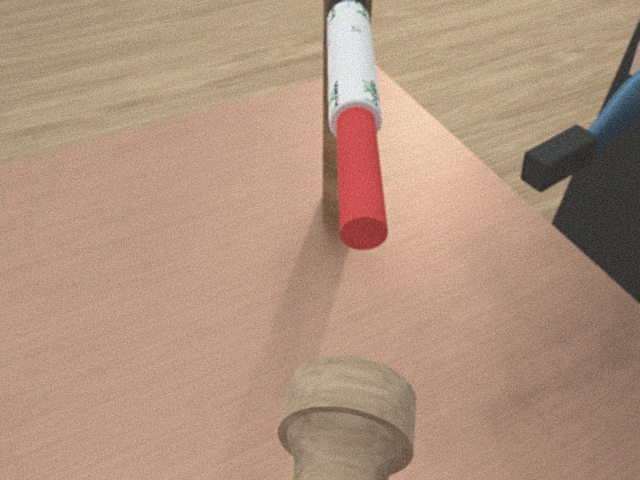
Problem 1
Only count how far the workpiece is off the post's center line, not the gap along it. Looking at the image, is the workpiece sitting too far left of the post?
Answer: Yes

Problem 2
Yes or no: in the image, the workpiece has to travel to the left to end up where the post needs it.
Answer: No

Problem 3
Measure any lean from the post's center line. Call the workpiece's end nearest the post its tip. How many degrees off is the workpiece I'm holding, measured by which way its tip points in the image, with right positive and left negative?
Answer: 9°

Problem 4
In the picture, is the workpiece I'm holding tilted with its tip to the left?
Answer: No

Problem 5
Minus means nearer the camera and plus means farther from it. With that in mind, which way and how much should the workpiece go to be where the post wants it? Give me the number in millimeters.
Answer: +26.3 mm

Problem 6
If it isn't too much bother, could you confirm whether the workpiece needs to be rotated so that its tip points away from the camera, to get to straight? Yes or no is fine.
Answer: No

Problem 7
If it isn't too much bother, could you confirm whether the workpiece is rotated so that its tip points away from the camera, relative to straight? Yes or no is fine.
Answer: Yes
